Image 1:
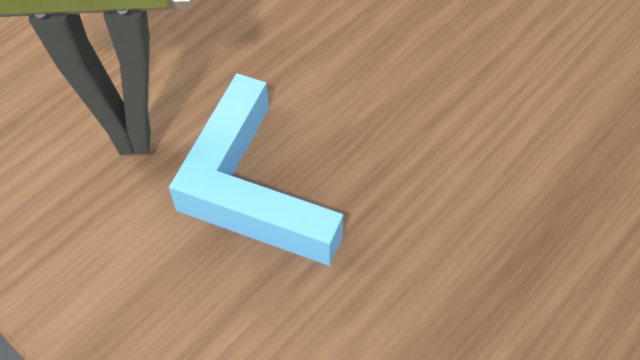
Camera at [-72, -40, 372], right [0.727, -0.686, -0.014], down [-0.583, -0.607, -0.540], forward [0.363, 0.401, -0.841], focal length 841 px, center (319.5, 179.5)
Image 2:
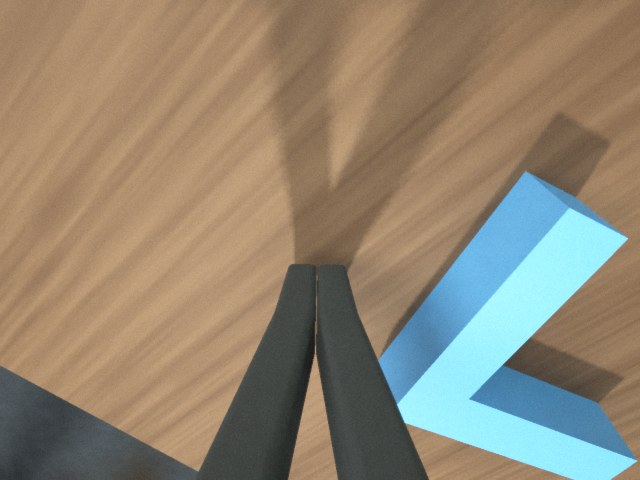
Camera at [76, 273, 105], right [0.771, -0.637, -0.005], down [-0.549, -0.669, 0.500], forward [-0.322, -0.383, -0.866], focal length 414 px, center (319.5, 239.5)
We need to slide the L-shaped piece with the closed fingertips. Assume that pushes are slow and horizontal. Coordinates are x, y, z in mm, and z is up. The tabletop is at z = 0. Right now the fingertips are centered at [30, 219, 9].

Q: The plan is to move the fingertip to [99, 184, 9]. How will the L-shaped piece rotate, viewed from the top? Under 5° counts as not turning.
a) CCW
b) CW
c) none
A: b

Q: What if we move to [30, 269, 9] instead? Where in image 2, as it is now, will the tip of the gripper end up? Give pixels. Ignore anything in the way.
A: [181, 156]
